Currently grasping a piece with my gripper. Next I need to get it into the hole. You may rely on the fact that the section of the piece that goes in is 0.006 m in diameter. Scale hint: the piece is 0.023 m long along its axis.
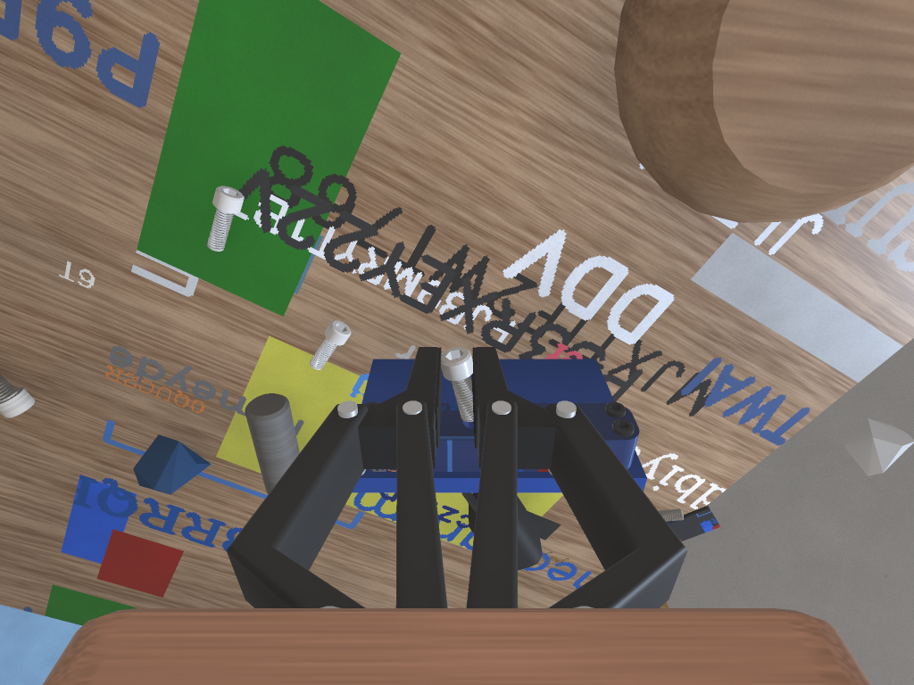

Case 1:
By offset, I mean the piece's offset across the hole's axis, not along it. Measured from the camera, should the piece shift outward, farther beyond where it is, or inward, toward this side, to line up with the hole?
Outward
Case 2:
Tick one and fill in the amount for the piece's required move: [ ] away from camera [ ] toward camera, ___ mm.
Away from camera, 5.0 mm
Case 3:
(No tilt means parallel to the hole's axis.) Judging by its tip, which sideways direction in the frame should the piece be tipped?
Left
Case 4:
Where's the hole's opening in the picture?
(473,421)
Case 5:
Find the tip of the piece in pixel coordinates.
(470,415)
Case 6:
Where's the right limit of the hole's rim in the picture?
(483,421)
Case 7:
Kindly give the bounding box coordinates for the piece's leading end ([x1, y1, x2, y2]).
[461, 409, 479, 422]
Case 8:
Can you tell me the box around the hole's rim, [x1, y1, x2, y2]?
[463, 415, 483, 428]
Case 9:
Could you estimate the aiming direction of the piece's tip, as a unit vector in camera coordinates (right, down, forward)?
[0.21, 0.83, 0.51]
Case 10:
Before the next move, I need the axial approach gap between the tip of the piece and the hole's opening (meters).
0.0066 m
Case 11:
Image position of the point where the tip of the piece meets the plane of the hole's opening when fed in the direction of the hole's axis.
(470,432)
